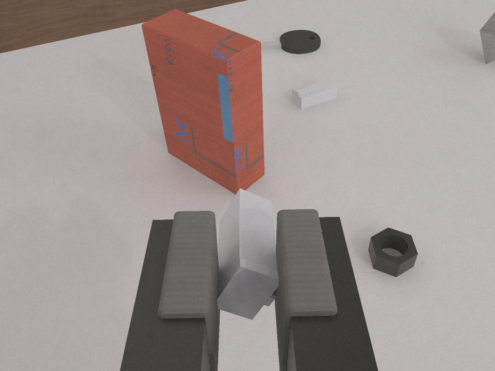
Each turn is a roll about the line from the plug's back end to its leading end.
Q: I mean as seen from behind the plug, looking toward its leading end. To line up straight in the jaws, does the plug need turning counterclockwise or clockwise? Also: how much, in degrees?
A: Counterclockwise, 27.3°
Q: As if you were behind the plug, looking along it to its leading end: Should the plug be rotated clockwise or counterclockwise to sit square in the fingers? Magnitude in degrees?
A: Counterclockwise, 27.3°
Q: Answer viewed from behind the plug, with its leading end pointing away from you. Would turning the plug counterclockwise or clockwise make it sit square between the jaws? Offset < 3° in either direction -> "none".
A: Counterclockwise
